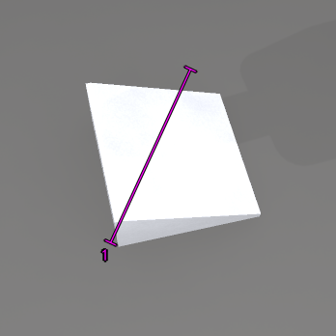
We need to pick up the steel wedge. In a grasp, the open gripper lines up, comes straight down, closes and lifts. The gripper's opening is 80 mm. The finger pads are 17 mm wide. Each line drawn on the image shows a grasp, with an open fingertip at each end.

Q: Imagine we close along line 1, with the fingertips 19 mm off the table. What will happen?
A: It slips out of the fingers as they lift.
